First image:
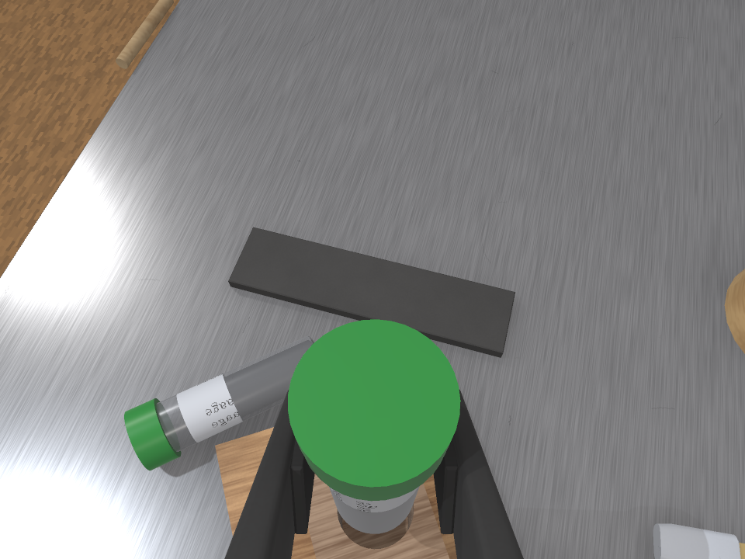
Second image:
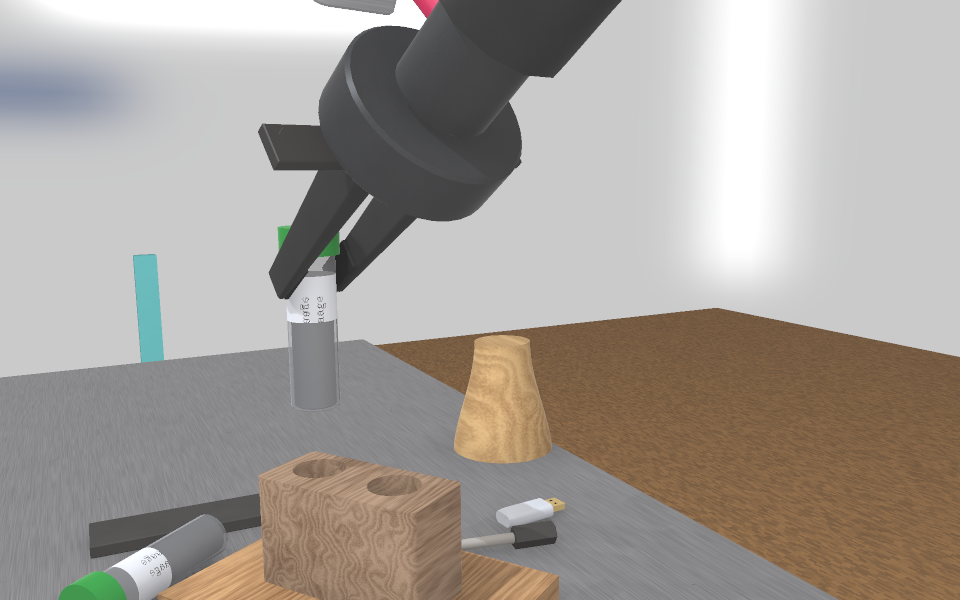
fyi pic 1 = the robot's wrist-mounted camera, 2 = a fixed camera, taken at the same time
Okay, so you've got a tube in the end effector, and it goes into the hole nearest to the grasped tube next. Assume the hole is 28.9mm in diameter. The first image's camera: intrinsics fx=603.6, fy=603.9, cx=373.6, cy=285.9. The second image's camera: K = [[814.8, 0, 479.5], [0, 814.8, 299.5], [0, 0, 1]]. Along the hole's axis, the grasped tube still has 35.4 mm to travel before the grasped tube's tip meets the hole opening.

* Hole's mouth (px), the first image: (375, 507)
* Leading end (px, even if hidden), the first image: (374, 490)
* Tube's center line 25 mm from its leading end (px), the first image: (374, 475)
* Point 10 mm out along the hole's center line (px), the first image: (375, 503)
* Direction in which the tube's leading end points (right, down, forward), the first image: [0.00, 0.47, 0.88]
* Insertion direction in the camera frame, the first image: [0.00, 0.47, 0.88]
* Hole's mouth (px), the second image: (319, 468)
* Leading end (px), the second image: (316, 405)
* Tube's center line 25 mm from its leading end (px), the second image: (314, 360)
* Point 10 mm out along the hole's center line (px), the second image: (318, 450)
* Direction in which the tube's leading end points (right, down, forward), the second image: [0.01, 0.99, 0.16]
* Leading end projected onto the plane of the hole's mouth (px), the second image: (318, 468)
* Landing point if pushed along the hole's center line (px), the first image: (374, 507)
